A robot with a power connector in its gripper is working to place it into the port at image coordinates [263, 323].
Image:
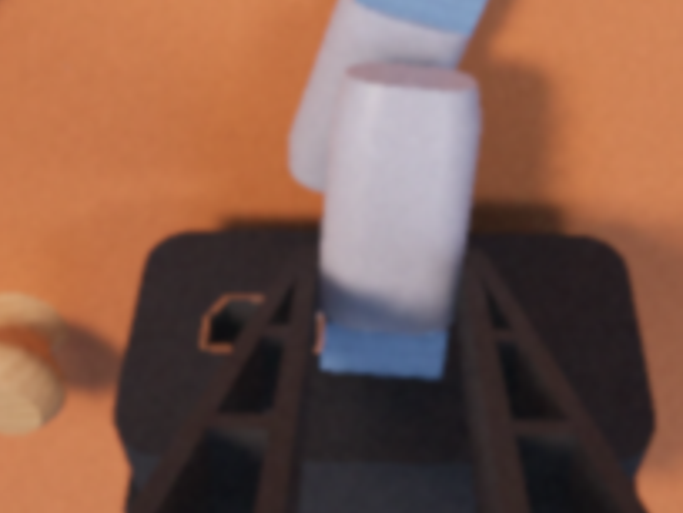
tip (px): (380, 357)
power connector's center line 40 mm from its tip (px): (405, 132)
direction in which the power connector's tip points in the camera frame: [-0.08, 0.91, 0.42]
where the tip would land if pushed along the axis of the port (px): (380, 366)
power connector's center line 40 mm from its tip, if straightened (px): (382, 184)
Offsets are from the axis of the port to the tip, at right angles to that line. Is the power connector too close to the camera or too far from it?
Too close
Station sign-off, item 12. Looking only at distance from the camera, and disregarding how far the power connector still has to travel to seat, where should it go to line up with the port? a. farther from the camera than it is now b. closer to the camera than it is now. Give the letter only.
a
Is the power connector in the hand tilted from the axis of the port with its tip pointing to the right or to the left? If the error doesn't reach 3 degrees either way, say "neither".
left
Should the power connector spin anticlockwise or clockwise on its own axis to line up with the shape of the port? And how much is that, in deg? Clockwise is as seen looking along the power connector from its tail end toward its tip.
0 degrees
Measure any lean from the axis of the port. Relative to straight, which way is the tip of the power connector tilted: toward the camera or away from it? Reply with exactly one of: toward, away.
toward
